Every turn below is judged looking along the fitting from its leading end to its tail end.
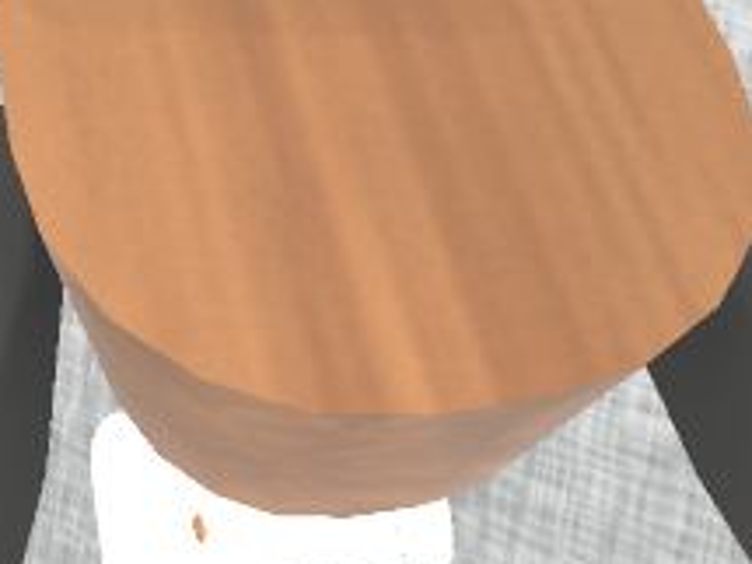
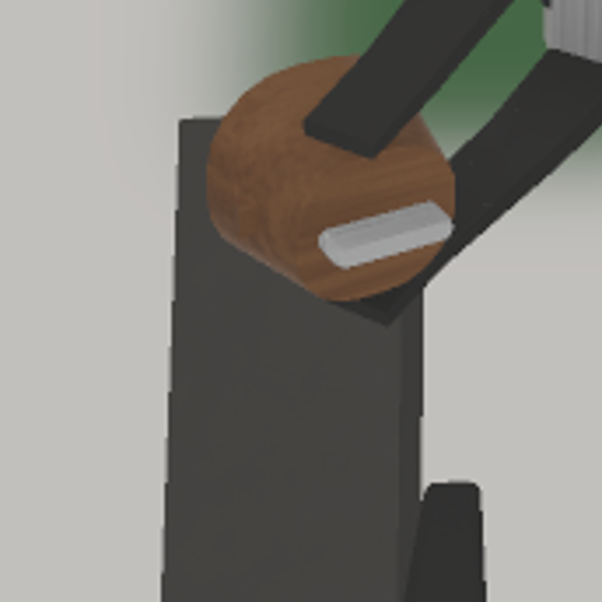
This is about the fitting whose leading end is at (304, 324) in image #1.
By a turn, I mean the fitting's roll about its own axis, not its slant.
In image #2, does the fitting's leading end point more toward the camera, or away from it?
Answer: Toward
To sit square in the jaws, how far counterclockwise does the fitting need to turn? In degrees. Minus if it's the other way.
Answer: 10
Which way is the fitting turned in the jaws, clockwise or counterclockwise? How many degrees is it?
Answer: Clockwise, 10°
